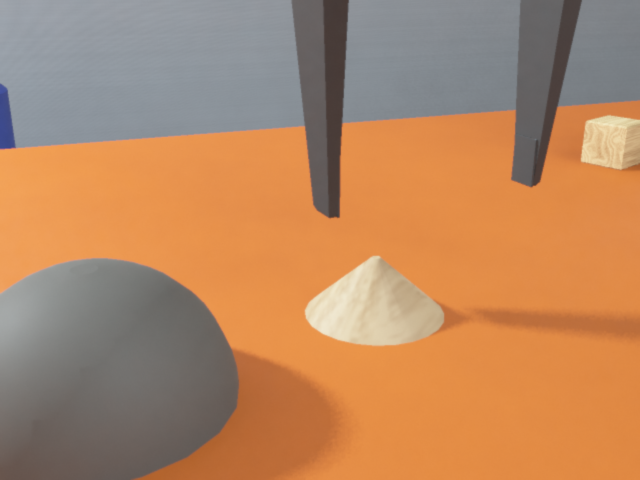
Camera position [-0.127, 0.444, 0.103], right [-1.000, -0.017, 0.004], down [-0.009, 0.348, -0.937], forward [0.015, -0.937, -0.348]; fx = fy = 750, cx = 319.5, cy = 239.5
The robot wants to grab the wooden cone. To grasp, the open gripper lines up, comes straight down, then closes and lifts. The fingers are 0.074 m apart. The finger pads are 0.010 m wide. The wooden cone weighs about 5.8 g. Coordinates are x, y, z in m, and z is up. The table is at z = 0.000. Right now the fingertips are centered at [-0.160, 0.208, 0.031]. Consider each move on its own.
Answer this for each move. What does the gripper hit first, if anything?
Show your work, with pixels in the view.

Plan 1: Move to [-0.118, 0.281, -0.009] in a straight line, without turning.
Path of the gripper's tip: [432, 197] to [294, 427]
Height above the table: 0.031 m to -0.009 m
After 0.054 m, a finger hits the dome at [220, 334].
Answer: The dome

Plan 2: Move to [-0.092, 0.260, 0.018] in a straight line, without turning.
Path of the gripper's tip: [432, 197] to [200, 298]
Height above the table: 0.031 m to 0.018 m
After 0.052 m, a finger hits the dome at [174, 282].
Answer: The dome
